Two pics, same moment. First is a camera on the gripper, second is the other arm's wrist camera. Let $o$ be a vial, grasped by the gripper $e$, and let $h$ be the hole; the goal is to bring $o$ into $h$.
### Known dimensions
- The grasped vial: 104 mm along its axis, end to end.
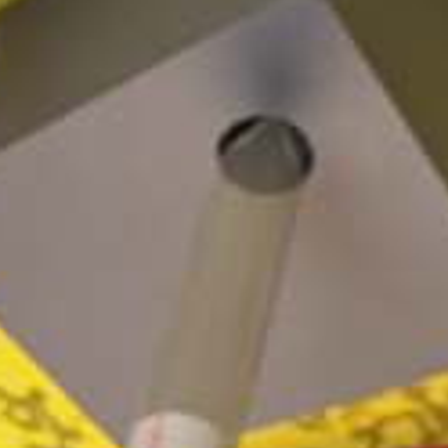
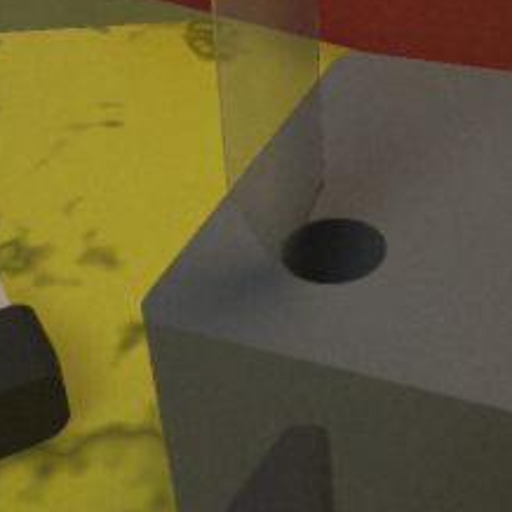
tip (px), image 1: (273, 124)
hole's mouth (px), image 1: (264, 156)
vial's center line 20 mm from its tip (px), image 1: (241, 238)
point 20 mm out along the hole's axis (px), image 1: (238, 262)
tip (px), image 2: (279, 252)
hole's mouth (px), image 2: (333, 249)
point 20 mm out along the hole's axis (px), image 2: (318, 104)
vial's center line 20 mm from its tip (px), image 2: (270, 104)
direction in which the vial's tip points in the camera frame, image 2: [0.06, 0.92, 0.40]
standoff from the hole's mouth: 2.0 mm
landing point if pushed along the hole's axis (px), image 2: (281, 267)
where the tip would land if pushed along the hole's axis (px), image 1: (275, 114)

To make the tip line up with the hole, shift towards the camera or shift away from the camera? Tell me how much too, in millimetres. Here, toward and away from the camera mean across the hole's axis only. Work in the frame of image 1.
6.7 mm away

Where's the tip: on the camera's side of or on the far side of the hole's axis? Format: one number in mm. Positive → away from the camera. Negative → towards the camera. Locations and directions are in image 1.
-6.7

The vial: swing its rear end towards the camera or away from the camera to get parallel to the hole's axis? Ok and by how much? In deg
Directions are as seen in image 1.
3° towards

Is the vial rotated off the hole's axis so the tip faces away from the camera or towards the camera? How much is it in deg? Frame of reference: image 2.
0°

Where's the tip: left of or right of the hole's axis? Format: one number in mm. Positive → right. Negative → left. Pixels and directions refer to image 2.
-6.3

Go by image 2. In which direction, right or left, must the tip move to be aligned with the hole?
right

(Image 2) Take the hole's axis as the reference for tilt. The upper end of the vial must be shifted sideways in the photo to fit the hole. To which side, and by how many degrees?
Left, 3°

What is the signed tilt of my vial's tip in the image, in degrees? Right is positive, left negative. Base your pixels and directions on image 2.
-3°
